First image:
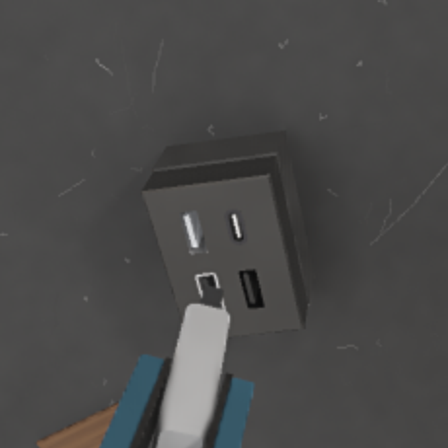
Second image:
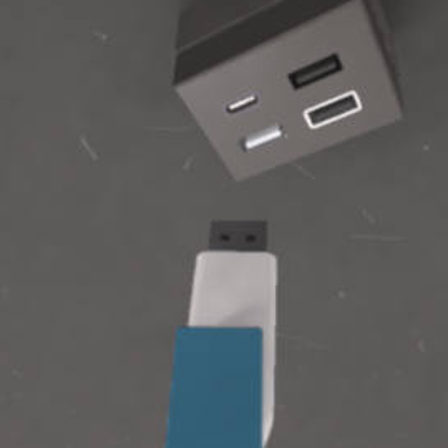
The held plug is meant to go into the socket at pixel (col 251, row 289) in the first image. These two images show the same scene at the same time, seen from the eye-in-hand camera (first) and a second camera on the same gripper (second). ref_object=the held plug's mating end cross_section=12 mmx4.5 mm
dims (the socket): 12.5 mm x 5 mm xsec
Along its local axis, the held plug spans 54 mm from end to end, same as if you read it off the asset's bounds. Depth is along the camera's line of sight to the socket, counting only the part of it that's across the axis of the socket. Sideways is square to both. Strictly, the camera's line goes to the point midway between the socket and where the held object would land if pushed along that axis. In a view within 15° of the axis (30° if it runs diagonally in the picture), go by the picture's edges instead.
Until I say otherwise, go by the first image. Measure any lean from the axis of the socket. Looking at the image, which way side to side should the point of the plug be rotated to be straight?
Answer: Right

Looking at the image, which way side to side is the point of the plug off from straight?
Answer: Left

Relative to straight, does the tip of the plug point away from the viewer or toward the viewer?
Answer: away

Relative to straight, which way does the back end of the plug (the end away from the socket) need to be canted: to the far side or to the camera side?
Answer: Far side

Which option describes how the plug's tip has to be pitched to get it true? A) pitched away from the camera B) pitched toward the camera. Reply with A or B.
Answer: B

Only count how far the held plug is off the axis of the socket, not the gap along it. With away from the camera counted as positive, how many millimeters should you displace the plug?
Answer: 16.9 mm

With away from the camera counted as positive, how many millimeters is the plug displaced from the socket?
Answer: -16.9 mm

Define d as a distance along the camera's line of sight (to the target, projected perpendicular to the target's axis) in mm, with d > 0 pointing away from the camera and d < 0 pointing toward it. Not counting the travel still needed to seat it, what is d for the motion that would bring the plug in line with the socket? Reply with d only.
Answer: 16.9

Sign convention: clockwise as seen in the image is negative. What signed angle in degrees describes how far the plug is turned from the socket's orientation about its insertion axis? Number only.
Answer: -25.8

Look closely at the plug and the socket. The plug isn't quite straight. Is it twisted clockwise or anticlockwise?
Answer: clockwise

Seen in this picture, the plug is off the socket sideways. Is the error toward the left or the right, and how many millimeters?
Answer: Toward the left, 8.8 mm

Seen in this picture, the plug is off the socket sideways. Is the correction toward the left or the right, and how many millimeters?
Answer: Toward the right, 8.8 mm

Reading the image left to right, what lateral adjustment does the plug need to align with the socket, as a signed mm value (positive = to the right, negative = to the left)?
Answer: +8.8 mm
